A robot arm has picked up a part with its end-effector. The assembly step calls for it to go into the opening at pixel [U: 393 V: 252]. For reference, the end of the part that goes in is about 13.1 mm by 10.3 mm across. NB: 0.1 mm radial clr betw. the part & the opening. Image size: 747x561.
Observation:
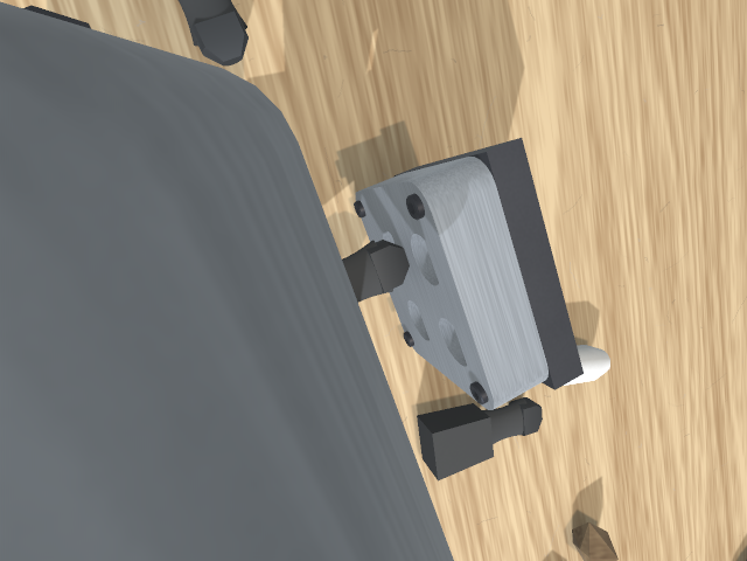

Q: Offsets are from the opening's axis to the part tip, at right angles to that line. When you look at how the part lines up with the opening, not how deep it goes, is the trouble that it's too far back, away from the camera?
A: No
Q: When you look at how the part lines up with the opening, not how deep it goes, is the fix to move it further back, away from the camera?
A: Yes
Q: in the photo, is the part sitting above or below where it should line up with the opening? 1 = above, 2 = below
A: 2
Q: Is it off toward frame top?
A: No
